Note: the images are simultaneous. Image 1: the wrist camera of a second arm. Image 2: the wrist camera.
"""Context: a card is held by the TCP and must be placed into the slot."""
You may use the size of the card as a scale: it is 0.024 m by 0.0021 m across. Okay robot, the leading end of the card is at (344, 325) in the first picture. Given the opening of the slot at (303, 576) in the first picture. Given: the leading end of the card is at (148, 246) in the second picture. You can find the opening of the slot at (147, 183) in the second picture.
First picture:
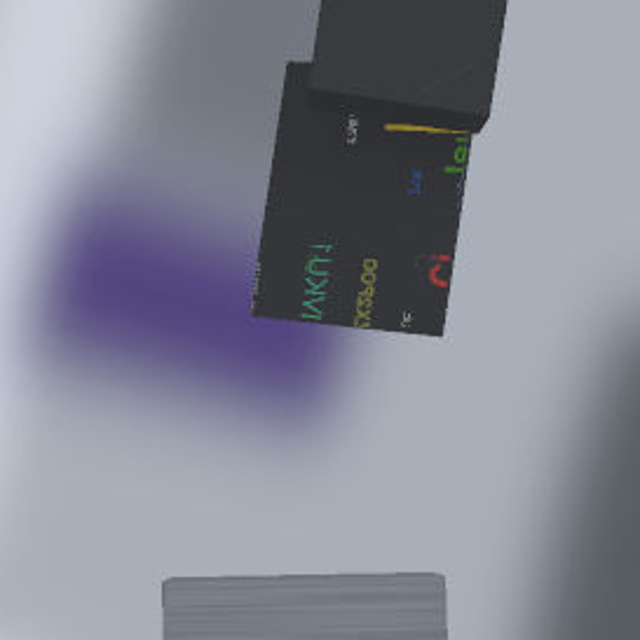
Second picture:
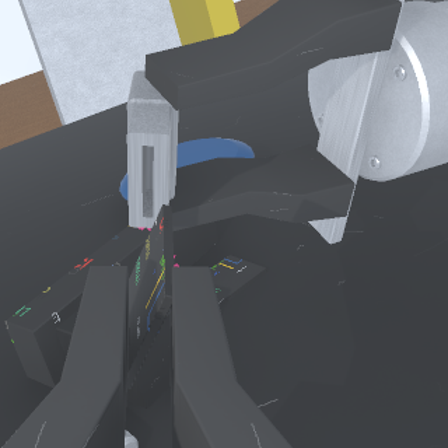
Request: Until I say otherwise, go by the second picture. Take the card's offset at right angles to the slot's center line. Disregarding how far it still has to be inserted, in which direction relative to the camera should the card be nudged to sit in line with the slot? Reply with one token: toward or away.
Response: away
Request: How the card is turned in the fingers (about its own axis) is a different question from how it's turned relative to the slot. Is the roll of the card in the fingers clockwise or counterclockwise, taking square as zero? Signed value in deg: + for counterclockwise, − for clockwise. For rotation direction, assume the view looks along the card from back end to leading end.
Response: -20
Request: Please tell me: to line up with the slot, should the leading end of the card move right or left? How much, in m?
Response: 0.0020 m left
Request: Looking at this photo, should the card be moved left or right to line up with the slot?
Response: It should be moved left.
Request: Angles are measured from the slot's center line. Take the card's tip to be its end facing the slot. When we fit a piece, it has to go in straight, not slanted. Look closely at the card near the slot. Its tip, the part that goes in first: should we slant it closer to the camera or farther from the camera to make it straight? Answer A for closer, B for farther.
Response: A
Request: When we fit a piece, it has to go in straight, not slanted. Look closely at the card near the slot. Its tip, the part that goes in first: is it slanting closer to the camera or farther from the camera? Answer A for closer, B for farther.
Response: B
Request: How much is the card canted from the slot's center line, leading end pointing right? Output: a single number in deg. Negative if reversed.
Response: -3
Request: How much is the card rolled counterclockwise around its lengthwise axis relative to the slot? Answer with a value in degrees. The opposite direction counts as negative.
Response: -20
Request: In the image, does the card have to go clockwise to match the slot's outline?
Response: No.
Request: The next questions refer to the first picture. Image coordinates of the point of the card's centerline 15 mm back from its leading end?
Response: (362, 203)
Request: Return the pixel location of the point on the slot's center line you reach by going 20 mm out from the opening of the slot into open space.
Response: (300, 412)
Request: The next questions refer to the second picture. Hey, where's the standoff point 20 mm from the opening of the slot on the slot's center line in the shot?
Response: (141, 233)
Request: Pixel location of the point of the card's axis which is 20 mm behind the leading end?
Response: (147, 302)
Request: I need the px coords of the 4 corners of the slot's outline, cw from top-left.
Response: (142, 145), (153, 146), (153, 217), (142, 217)
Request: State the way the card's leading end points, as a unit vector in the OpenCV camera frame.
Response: [0.00, -0.43, 0.90]
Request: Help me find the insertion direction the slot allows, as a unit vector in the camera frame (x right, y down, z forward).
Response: [0.07, -0.57, 0.82]
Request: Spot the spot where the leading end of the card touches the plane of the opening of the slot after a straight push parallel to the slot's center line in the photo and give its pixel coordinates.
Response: (157, 167)
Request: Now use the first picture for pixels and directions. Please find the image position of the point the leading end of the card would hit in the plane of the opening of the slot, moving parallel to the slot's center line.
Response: (349, 577)
